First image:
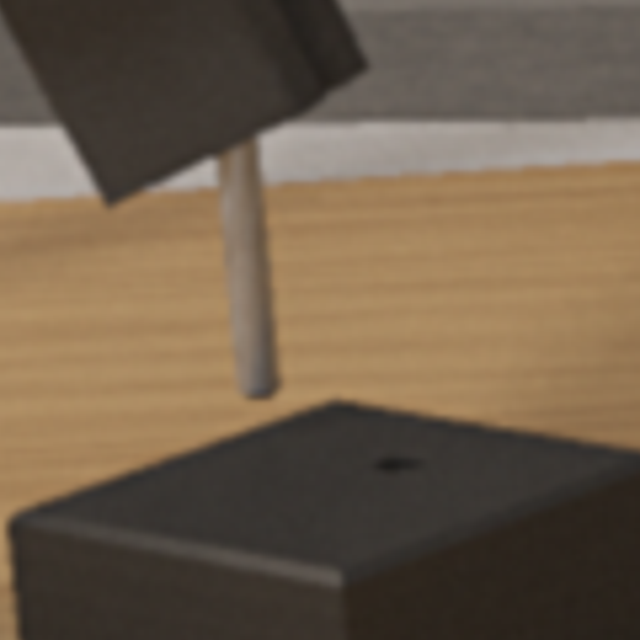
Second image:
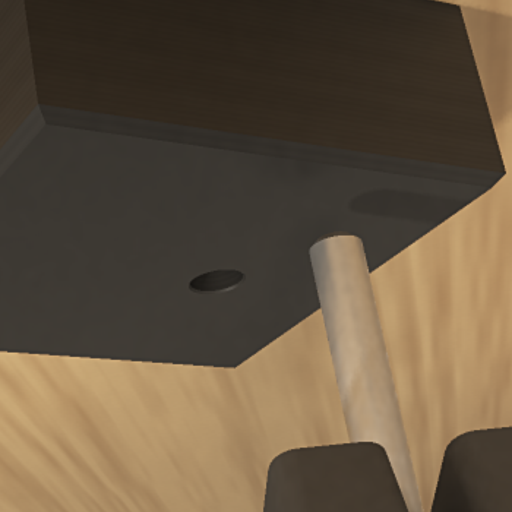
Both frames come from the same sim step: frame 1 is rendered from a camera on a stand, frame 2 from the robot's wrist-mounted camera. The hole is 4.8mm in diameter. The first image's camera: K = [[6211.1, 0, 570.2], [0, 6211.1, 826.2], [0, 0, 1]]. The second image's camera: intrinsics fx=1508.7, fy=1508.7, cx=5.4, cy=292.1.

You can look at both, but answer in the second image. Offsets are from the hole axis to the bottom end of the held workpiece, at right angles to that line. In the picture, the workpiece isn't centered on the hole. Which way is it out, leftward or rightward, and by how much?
Rightward, 10.2 mm

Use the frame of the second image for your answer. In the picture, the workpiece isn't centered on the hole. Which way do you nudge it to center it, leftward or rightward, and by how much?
Leftward, 10.2 mm

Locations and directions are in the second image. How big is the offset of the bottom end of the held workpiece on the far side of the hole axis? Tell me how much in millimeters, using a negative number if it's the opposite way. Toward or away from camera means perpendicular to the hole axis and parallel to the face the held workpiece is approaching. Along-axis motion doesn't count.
-13.4

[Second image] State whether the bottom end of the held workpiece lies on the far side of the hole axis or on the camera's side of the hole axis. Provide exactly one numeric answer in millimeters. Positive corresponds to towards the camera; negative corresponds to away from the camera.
13.4
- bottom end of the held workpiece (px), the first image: (260, 396)
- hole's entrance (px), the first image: (400, 462)
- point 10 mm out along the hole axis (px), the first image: (391, 355)
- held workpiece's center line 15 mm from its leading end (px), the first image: (245, 237)
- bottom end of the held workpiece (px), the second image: (333, 239)
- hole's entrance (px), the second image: (217, 282)
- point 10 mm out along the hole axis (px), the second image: (236, 385)
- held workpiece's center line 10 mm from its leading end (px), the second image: (359, 355)
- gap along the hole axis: 4.1 mm
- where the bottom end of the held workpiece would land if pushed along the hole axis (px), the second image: (323, 193)
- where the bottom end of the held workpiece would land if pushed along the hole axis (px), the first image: (264, 440)
